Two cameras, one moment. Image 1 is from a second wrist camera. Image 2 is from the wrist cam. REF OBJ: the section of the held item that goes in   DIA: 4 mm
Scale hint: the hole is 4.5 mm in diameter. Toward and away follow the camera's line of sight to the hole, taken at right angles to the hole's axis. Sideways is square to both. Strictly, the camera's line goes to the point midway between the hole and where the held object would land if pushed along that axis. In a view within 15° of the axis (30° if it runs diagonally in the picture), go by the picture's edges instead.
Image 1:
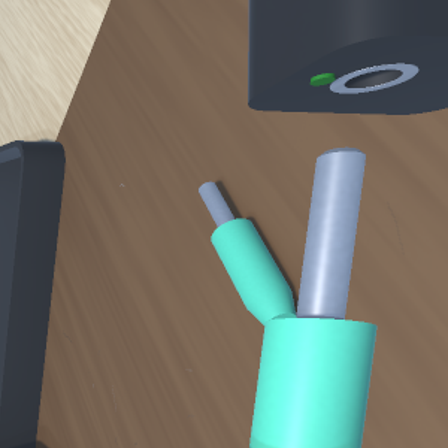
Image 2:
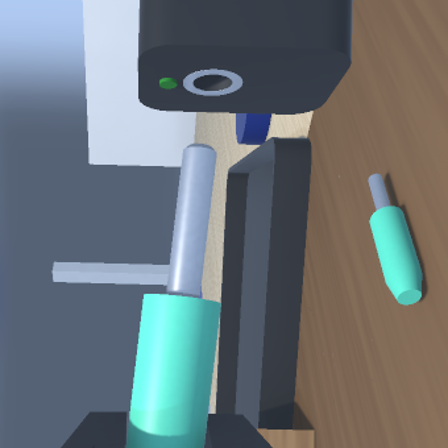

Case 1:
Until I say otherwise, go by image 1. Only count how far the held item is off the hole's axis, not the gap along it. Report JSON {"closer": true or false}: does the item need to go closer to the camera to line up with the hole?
{"closer": true}

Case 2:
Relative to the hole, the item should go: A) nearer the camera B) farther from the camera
A

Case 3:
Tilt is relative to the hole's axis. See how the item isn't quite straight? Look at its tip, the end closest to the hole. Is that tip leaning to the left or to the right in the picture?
Right

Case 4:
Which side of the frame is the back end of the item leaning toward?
Left
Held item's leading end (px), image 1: (341, 151)
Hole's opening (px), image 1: (372, 79)
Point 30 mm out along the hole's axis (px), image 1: (370, 377)
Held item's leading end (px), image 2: (200, 147)
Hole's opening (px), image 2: (212, 82)
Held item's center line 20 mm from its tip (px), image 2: (180, 316)
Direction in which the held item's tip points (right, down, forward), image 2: [0.12, -0.99, -0.02]
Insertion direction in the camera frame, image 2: [0.03, -1.00, 0.02]
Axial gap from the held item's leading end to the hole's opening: 6.5 mm
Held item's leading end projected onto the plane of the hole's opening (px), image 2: (202, 92)
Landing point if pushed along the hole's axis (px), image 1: (342, 89)

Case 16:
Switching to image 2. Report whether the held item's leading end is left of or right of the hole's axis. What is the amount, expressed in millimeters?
1.2 mm left

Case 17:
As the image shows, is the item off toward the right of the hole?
No

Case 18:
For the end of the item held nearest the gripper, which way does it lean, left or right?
left
